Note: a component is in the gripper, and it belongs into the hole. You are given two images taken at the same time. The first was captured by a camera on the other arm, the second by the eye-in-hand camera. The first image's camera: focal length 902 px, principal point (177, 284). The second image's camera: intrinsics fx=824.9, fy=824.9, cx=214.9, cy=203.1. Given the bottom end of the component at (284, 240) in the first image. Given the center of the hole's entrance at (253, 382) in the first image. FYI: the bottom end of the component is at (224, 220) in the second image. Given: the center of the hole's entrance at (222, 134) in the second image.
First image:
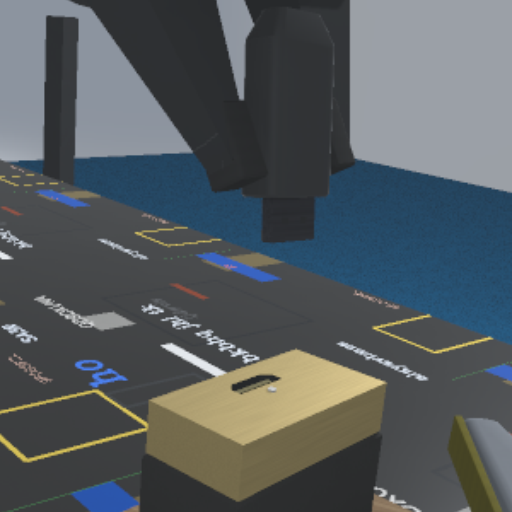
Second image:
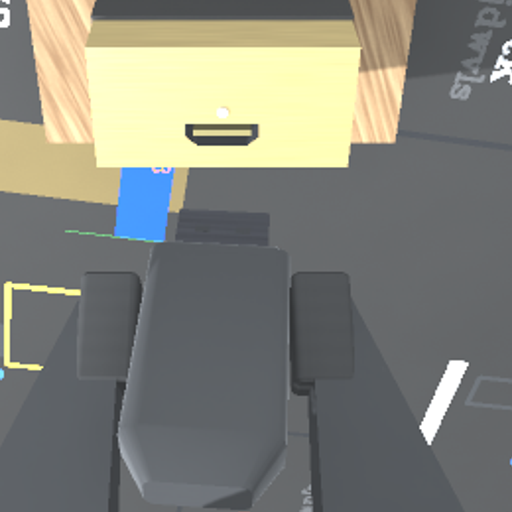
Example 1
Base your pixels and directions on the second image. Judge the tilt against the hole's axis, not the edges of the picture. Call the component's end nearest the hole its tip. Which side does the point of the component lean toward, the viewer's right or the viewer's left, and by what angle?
The viewer's right, 5°
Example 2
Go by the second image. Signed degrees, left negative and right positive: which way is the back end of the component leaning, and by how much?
-5°
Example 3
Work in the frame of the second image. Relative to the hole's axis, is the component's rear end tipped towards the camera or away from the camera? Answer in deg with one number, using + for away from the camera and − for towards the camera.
+8
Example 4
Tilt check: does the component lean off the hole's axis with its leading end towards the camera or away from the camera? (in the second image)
towards
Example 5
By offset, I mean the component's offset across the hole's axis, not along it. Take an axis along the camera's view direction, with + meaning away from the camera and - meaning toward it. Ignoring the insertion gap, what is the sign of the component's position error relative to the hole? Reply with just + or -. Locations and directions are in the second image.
-
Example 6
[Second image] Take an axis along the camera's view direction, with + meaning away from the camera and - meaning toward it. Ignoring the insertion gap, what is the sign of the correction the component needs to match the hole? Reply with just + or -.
+
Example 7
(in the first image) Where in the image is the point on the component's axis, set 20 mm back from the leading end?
(287, 142)
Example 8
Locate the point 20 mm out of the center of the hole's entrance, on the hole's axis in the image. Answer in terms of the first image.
(262, 296)
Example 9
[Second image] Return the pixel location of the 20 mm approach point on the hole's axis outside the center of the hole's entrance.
(223, 194)
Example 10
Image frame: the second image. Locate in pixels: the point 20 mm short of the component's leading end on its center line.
(214, 321)
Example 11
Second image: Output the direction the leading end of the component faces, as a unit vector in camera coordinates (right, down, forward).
[0.08, -0.69, 0.72]
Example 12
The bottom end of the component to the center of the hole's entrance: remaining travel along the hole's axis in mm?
33.4 mm
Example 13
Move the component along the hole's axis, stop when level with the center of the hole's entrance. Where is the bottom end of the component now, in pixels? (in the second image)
(223, 114)
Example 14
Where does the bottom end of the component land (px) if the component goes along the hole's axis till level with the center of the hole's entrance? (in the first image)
(269, 389)
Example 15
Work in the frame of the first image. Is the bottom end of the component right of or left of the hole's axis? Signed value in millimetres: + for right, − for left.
+3.6
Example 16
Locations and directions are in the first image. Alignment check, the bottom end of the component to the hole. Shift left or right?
left
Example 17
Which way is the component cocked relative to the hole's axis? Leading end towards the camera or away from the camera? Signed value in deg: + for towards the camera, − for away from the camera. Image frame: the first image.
+9
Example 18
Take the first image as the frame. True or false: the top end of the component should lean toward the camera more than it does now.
True
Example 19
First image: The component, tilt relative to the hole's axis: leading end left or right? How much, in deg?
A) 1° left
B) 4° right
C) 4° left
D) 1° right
B
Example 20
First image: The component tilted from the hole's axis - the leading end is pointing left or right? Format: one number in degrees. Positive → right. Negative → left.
+4
